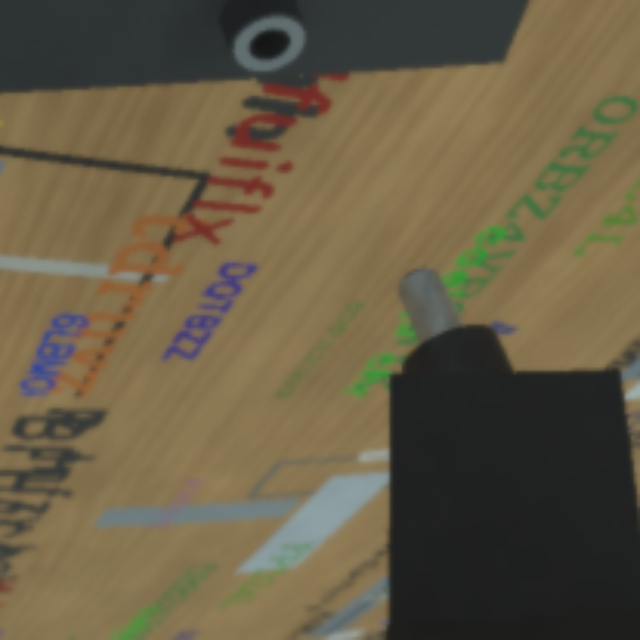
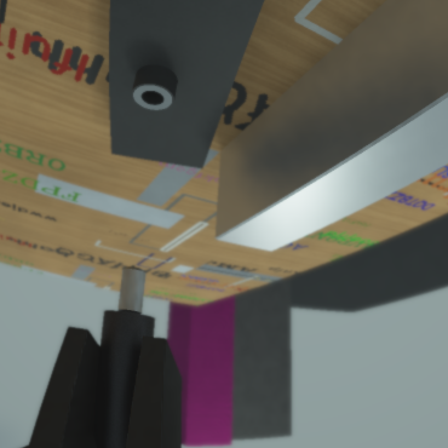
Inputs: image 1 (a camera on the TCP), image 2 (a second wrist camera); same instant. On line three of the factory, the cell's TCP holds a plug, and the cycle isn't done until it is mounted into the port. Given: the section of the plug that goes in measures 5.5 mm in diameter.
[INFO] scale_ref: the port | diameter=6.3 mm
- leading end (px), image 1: (415, 277)
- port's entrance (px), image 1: (269, 44)
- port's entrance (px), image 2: (152, 97)
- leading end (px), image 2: (134, 268)
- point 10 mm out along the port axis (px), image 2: (146, 128)
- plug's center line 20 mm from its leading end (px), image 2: (125, 354)
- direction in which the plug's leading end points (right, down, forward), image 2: [0.01, -0.84, 0.55]
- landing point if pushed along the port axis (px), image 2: (158, 112)
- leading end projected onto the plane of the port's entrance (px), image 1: (312, 31)
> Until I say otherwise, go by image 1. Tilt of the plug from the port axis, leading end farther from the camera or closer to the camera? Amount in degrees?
0°
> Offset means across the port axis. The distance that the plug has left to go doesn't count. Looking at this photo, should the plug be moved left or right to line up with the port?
It should be moved left.
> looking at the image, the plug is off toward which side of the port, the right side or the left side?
the right side
